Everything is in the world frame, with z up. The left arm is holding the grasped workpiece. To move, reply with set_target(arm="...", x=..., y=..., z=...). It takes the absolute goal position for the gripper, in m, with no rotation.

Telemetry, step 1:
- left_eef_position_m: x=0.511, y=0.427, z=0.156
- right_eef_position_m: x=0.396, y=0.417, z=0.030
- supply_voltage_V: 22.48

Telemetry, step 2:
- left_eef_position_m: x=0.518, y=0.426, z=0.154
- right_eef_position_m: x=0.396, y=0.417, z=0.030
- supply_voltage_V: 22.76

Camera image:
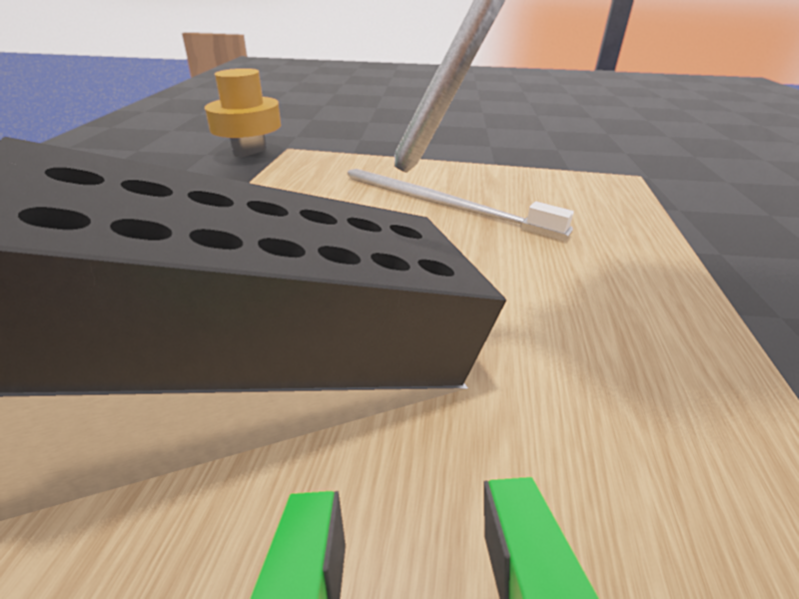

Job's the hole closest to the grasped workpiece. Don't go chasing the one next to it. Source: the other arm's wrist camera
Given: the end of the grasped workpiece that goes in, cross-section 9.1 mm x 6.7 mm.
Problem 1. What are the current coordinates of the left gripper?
x=0.518, y=0.426, z=0.154
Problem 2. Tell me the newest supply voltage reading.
22.76 V
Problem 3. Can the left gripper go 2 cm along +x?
set_target(arm="left", x=0.538, y=0.426, z=0.154)
